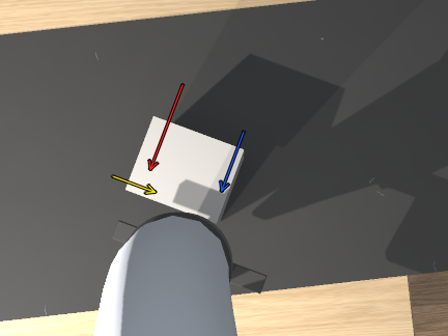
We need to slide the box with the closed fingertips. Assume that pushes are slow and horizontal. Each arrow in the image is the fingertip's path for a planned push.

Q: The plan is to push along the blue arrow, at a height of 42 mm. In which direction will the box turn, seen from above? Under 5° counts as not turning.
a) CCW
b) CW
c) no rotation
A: b
